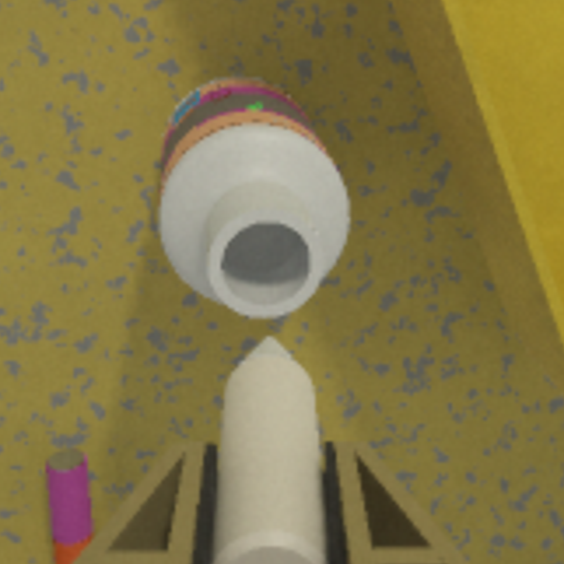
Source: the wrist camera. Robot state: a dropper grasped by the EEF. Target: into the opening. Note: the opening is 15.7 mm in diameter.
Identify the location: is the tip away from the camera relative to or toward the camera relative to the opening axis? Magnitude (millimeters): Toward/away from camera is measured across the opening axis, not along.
3.3 mm away
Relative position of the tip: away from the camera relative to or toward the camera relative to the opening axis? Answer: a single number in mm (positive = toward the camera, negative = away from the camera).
-3.3
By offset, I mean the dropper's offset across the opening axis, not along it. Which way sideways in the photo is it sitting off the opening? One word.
left
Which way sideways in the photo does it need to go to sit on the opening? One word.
right
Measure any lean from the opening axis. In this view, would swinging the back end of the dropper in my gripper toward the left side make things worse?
Yes
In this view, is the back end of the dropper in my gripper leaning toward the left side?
Yes
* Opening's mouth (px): (266, 264)
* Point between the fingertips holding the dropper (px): (270, 491)
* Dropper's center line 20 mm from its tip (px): (269, 411)
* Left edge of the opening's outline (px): (222, 274)
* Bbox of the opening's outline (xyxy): [221, 221, 310, 305]
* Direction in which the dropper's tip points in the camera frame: [-0.02, -0.24, 0.97]
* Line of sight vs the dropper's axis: 26.0 degrees
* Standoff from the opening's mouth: 22.6 mm
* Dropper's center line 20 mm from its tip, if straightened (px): (283, 413)
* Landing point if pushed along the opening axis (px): (256, 284)
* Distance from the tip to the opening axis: 4.0 mm
